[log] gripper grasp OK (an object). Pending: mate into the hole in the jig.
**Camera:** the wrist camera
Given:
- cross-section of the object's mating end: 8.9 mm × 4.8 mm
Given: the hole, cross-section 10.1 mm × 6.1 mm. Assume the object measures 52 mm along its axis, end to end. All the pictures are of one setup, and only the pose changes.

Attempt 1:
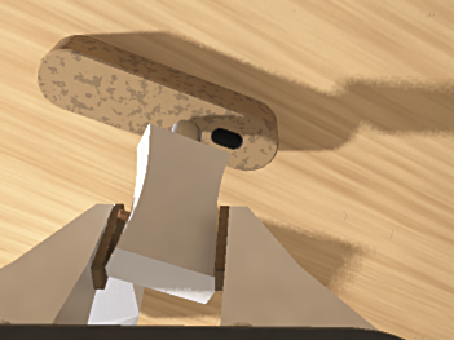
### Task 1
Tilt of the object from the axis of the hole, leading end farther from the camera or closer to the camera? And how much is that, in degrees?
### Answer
Closer, 8 deg
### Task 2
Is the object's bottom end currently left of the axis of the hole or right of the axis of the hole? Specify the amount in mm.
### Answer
Left, 12 mm
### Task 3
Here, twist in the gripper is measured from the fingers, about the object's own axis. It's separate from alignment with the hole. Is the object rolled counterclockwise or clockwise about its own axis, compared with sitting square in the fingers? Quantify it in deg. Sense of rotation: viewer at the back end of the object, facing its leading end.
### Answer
Clockwise, 25 deg
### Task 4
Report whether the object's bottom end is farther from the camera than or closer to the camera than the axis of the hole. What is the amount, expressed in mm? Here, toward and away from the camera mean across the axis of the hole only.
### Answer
Closer, 3 mm
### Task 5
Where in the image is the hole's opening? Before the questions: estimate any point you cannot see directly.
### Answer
(227, 138)
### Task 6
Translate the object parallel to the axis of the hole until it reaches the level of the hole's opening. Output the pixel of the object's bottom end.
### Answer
(188, 123)

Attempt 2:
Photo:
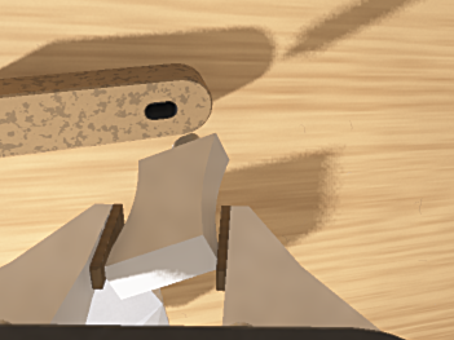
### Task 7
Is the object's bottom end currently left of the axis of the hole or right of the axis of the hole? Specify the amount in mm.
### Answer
Right, 5 mm
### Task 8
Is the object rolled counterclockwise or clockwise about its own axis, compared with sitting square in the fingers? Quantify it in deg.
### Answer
Counterclockwise, 24 deg
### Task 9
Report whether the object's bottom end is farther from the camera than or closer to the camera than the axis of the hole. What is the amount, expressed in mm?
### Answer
Farther, 8 mm
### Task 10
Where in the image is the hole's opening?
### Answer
(161, 110)
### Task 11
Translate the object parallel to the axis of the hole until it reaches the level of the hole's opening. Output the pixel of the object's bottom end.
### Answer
(184, 127)

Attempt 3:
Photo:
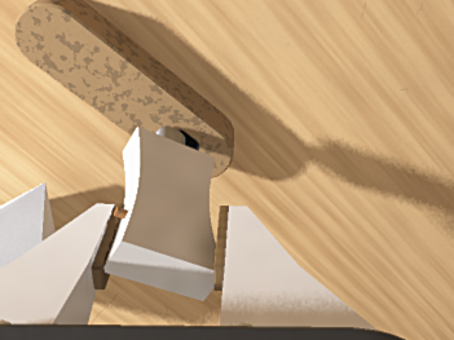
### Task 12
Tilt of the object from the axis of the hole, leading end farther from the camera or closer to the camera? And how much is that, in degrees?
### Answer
Closer, 3 deg
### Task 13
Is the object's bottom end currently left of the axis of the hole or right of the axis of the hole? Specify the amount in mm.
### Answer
Left, 5 mm
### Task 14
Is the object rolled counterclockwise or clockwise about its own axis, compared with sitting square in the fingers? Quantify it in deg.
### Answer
Clockwise, 30 deg
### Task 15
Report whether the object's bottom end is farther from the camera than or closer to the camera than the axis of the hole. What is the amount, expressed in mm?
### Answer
Closer, 3 mm
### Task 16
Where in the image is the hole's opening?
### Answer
(184, 142)
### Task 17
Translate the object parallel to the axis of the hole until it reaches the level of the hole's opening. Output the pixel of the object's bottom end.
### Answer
(171, 130)

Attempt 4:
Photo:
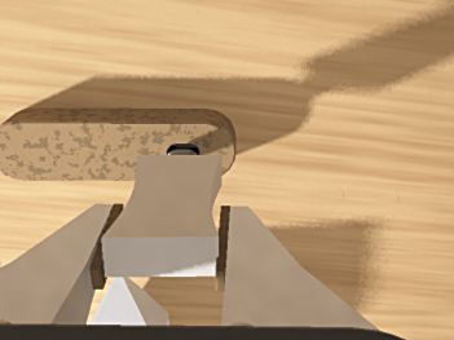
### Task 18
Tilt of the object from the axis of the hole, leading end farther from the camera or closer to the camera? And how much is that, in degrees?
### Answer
0 deg
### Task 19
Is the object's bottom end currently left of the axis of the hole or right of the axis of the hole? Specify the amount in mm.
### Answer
0 mm
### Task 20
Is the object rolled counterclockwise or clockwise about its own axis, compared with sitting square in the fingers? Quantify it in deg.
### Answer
0 deg
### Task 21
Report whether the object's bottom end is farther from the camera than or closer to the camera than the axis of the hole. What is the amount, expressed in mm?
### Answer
0 mm
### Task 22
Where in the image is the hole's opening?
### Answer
(183, 152)
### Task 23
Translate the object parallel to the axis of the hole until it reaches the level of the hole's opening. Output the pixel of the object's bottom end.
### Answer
(183, 153)

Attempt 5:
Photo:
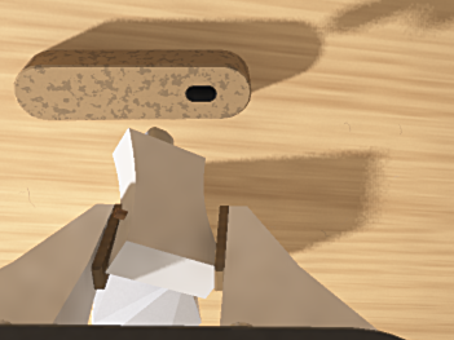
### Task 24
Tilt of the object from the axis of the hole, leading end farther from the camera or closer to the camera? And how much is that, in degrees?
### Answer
Closer, 2 deg
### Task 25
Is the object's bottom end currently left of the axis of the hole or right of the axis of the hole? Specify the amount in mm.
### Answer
Left, 11 mm
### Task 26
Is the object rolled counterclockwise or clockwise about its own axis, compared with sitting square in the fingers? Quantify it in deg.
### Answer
Clockwise, 32 deg
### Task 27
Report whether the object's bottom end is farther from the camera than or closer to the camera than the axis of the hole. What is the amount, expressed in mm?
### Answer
Farther, 7 mm
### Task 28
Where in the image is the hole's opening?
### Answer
(201, 93)
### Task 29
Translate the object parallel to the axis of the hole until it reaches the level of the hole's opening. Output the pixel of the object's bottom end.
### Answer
(163, 109)
